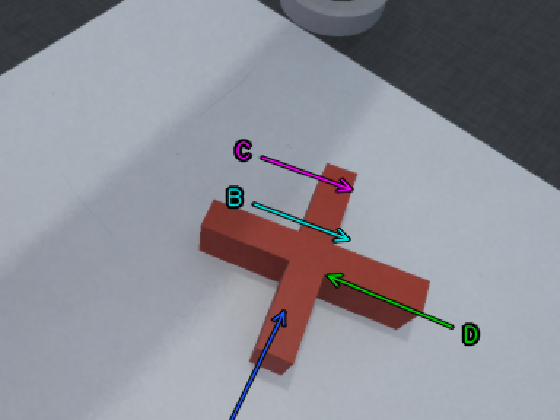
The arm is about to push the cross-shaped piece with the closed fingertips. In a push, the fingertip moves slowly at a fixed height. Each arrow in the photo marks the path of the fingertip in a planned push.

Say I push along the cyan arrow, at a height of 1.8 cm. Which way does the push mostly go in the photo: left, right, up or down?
right

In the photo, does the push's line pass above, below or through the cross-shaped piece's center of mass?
Above it

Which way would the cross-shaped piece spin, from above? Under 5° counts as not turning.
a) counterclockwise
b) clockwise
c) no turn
b
